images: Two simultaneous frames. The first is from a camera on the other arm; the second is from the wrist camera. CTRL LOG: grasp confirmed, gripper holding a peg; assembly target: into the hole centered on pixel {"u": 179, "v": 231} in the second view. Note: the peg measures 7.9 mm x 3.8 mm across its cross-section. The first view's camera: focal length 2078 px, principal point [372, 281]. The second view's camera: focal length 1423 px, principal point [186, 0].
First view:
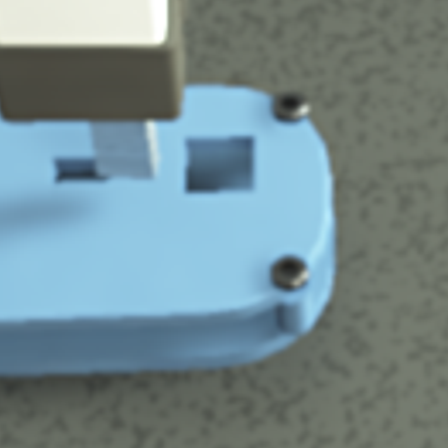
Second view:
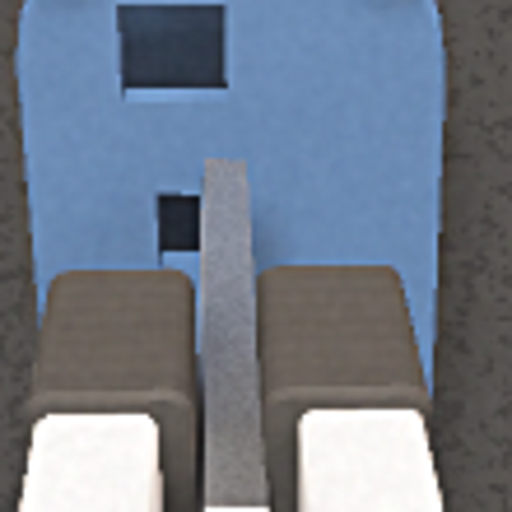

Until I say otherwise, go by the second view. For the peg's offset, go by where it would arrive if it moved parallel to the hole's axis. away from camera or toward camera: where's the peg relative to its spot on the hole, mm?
toward camera, 8 mm

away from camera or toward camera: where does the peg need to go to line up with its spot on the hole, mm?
away from camera, 8 mm

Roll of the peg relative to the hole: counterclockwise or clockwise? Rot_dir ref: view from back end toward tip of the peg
Clockwise

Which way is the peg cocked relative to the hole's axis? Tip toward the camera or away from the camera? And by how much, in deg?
3° away

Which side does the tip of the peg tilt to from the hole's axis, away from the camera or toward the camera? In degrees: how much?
3° away

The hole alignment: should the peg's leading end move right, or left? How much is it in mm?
4 mm left

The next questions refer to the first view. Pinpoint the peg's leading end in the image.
[128, 168]

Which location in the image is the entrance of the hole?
[81, 169]

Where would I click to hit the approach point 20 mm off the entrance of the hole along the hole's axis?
[59, 77]

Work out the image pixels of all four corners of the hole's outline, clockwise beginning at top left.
[52, 158], [112, 156], [110, 180], [50, 182]

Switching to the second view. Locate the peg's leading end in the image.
[222, 195]

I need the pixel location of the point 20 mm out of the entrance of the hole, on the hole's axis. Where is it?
[159, 356]

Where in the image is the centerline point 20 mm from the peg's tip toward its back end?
[225, 314]

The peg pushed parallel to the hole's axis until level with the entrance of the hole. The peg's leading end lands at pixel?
[226, 164]

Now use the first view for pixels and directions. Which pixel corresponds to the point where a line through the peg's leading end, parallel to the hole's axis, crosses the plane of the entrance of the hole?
[133, 194]
